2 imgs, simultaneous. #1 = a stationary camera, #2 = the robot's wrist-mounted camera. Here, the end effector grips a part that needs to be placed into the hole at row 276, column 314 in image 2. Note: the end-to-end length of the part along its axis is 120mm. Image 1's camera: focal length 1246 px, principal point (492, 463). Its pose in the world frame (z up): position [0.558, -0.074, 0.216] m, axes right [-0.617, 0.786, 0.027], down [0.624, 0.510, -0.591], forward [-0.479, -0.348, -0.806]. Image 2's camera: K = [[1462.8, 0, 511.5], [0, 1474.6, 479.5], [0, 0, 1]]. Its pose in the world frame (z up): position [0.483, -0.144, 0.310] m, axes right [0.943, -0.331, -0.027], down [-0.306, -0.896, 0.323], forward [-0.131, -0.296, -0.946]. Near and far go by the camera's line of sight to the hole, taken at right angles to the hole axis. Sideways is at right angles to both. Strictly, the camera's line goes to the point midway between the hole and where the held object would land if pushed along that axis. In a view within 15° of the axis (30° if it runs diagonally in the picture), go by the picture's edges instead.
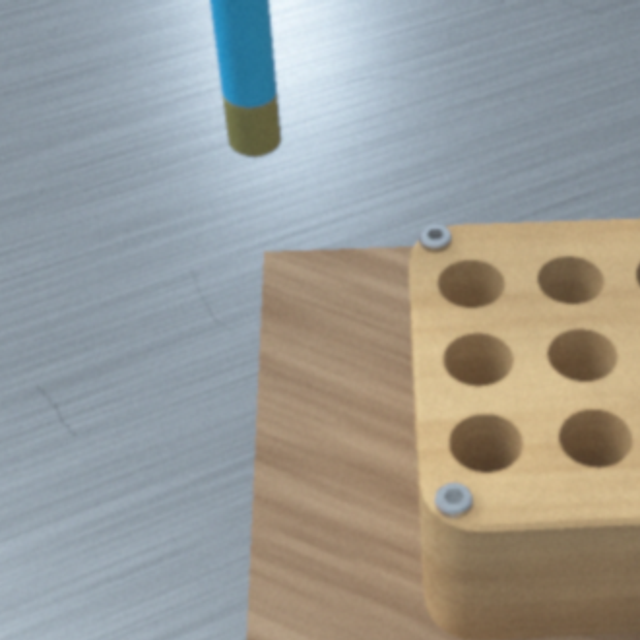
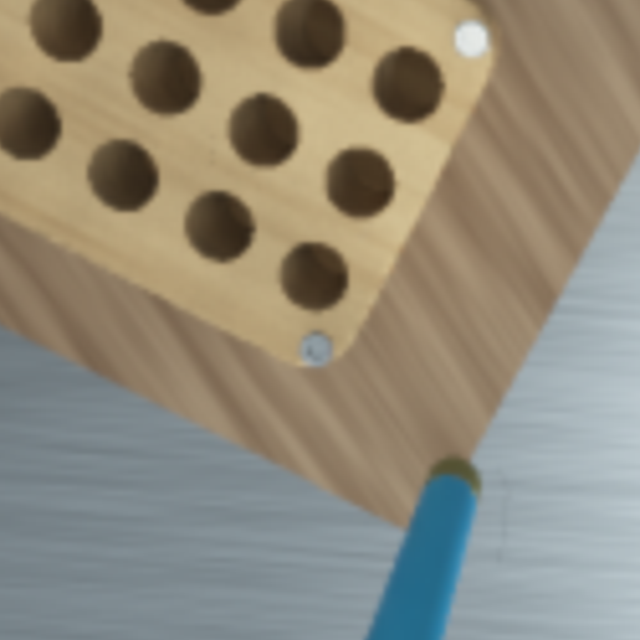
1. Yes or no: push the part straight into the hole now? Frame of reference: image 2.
No. Tilt the part's back end 2.2° to the right, pivoting on its leading end. Move the part 38 mm to the left and 18 mm toward the viewer. Then push it straight in.

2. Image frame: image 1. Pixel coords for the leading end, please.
(255, 143)

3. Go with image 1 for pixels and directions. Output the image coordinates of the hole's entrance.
(471, 283)

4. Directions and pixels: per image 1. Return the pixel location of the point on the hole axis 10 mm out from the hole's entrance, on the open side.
(471, 245)

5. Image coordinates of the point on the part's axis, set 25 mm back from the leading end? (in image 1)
(242, 25)

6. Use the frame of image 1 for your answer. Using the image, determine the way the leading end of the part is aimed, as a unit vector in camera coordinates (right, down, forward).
[-0.07, 0.58, 0.81]

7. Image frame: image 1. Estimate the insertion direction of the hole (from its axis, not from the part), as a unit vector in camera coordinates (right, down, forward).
[-0.03, 0.59, 0.81]

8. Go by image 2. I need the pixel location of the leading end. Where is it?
(454, 482)

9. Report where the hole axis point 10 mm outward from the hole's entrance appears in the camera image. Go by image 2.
(305, 287)

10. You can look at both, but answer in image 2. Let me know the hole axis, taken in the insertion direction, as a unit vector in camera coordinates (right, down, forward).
[0.03, -0.32, 0.95]

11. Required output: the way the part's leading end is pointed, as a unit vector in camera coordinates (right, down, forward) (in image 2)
[0.05, -0.29, 0.96]

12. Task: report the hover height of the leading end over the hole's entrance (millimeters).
23 mm

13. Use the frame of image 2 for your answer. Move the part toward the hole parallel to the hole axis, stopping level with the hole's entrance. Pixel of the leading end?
(461, 443)

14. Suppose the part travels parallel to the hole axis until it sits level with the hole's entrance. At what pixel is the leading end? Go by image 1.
(269, 234)
